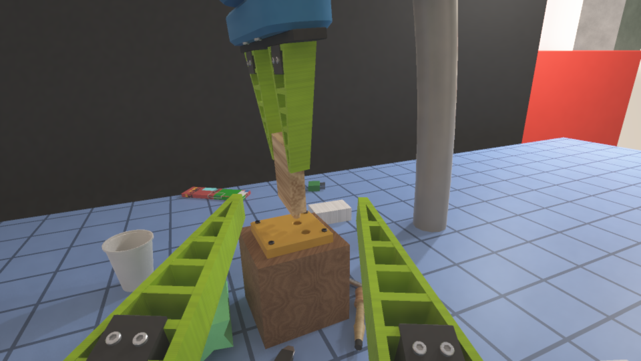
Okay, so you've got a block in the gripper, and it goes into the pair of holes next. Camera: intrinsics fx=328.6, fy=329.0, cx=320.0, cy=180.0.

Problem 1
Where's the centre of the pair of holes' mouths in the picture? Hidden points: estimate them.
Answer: (301, 227)
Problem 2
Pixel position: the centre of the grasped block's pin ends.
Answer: (292, 211)
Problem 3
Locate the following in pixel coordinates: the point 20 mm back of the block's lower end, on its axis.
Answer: (290, 192)
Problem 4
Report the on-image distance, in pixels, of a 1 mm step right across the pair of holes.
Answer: 1.2
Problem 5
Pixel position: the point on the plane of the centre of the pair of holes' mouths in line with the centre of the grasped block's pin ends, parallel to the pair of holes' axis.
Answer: (292, 221)
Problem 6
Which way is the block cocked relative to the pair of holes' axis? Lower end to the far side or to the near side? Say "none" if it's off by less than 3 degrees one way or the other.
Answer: far side
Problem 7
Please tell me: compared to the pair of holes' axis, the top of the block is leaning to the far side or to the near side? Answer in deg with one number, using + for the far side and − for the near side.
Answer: -10
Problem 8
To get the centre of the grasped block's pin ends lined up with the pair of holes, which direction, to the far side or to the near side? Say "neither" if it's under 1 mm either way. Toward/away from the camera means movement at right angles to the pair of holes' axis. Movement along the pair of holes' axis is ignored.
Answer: near side
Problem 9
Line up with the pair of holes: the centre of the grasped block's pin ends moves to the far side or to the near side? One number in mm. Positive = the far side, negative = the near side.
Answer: -12.2
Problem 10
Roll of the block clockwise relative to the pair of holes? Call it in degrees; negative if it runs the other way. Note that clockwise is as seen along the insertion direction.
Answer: 0
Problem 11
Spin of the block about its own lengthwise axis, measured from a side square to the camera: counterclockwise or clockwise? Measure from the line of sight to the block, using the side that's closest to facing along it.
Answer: counterclockwise
